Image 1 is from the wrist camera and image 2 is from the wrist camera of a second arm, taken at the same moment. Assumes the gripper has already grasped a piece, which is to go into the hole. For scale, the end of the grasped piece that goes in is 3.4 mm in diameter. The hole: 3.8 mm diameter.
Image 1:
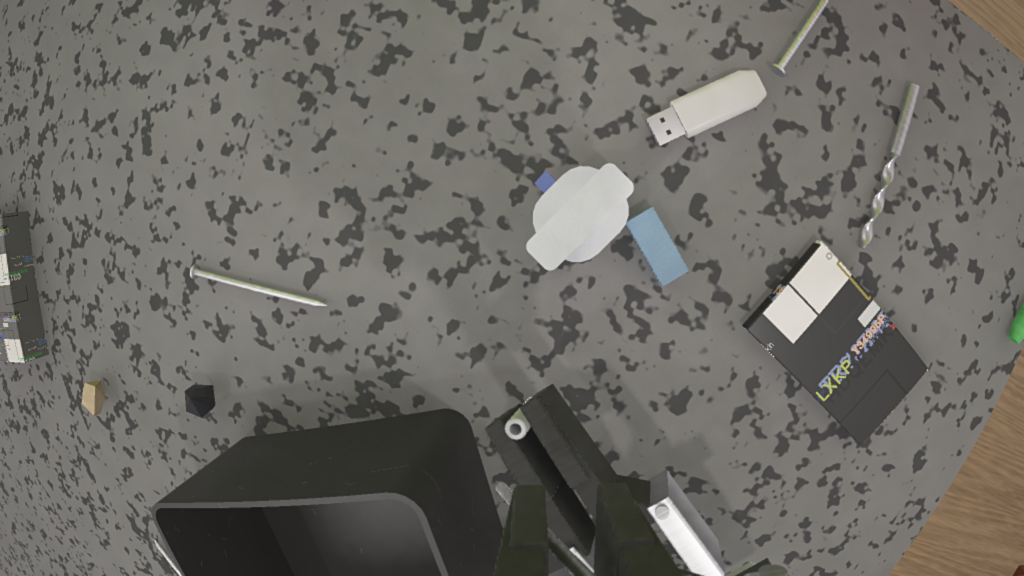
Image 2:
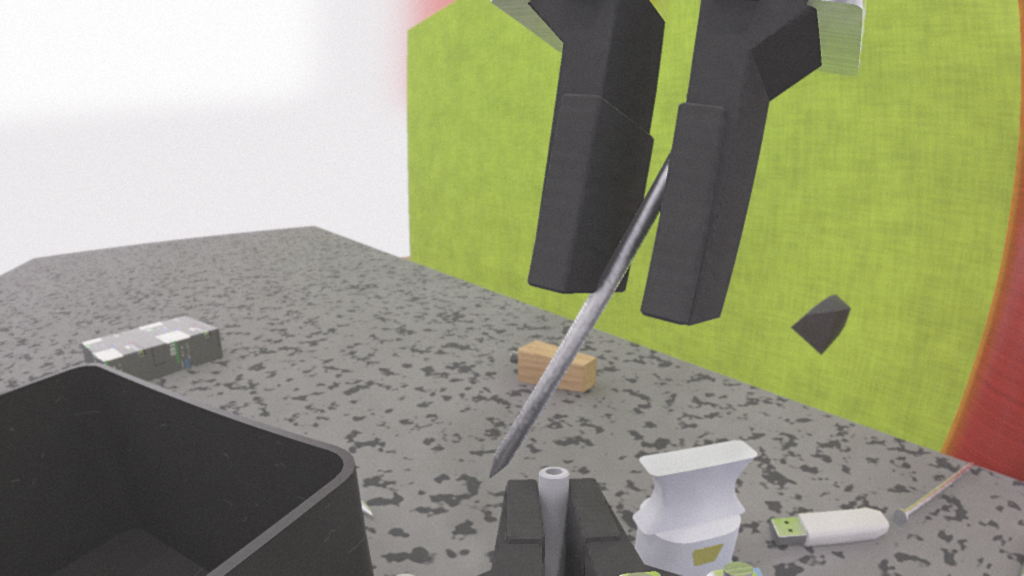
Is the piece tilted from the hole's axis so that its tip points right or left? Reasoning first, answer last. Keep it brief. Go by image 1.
Tip at (496, 481)
50 mm back along its center line: (558, 548)
If it were straight, that would be at (439, 561)
The difference has a component of 112.9 px right
At about 4.47 px/mm, that's 112.9 / 4.47 = 25.3 mm
Its tail end leans asin(25.3 / 50) = 30° that way, so its tip points left
Final answer: Left
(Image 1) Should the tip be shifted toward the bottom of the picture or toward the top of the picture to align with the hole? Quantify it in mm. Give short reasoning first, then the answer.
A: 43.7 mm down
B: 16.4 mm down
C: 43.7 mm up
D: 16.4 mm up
Tip at (496, 481), hole at (515, 429)
Gap along the axis ≈ 3.1 mm
Pushed straight in, it lands at (498, 478)
Its miss has a component of 50.2 px toward the bottom of the picture
Scale that way ≈ 3.07 px/mm
Offset = 50.2 / 3.07 = 16.4 mm
Final answer: D
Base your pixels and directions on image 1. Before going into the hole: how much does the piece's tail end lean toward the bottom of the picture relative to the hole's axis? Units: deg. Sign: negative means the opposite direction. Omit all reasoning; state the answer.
-3
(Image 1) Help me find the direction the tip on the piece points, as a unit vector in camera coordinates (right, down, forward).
[-0.30, 0.03, 0.95]
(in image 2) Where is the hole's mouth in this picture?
(554, 471)
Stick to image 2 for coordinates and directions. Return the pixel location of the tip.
(489, 477)
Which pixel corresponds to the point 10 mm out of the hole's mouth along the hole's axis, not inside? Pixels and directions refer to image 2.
(555, 428)
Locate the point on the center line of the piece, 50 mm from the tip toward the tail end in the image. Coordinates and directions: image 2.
(624, 254)
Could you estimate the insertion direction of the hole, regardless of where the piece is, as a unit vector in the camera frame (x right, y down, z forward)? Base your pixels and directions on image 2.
[0.00, 1.00, 0.05]
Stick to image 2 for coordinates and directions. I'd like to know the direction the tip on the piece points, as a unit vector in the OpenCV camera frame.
[-0.46, 0.85, 0.27]
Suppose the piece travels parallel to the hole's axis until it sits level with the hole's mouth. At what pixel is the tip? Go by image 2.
(490, 491)
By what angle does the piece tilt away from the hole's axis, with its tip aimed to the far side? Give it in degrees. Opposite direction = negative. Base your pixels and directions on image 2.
14
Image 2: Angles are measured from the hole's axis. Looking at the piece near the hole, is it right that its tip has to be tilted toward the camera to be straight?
Yes
